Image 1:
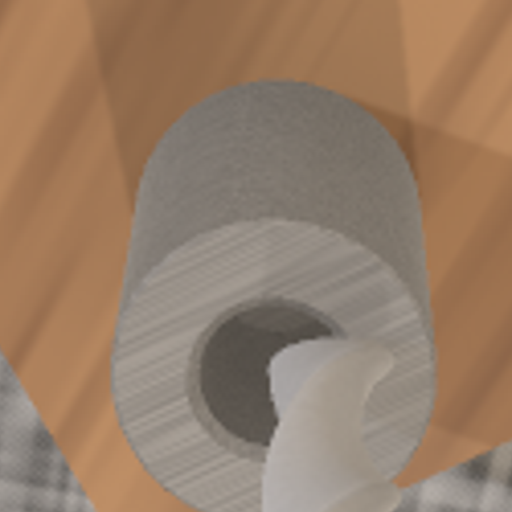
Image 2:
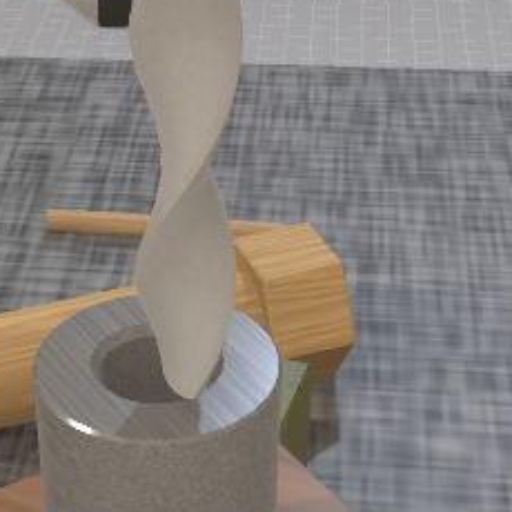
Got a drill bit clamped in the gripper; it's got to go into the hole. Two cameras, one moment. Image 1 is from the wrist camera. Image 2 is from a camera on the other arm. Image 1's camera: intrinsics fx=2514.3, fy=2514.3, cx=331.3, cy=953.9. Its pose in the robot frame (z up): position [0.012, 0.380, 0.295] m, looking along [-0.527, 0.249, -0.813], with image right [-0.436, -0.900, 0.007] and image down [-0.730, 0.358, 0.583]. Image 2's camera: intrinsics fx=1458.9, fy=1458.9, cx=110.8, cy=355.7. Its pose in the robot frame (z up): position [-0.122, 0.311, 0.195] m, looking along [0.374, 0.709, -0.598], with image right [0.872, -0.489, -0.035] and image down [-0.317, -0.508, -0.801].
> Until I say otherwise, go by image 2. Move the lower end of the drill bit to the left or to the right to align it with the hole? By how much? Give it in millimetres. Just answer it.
2.9 mm left

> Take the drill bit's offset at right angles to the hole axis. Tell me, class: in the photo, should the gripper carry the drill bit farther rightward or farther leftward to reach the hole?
It should carry it farther leftward.

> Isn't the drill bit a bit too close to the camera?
Yes

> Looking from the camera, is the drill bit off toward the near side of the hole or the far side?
Near side

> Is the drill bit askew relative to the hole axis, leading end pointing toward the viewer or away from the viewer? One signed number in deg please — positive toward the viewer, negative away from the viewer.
0.5
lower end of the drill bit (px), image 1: (331, 364)
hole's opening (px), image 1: (273, 382)
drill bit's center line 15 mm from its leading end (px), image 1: (331, 441)
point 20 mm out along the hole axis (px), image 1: (270, 488)
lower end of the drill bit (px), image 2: (184, 369)
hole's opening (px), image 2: (157, 361)
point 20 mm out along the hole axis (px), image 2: (153, 198)
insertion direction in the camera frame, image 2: [0.04, 0.80, 0.60]
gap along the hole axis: 2.3 mm
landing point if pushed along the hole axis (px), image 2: (184, 387)
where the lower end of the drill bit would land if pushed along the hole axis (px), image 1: (331, 352)

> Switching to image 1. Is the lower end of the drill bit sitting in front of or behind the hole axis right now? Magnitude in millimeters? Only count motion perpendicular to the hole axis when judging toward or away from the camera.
2.5 mm in front
